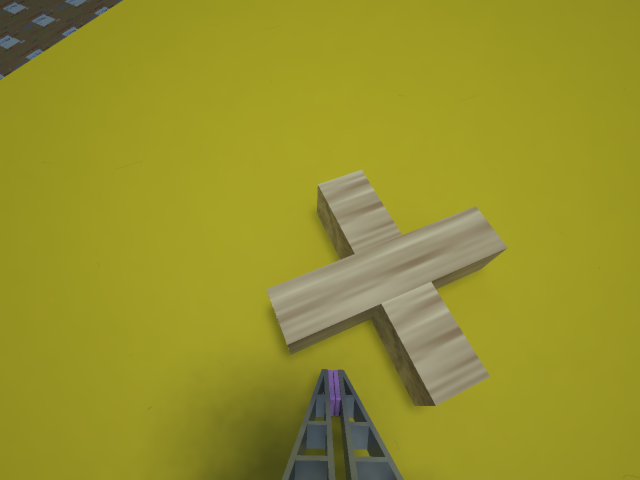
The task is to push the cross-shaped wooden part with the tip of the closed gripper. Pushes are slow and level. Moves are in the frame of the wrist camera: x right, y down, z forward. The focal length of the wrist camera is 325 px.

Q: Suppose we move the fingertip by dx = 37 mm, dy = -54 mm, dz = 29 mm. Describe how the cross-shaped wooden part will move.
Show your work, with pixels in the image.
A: The push goes from [332, 377] to [400, 252].
In the image, it goes mostly up.
The center of mass is at [385, 278].
The push's line passes through the center of mass.
Pushing up, through the center of mass, slides it with almost no turn.
Answer: It slides along with almost no turn.
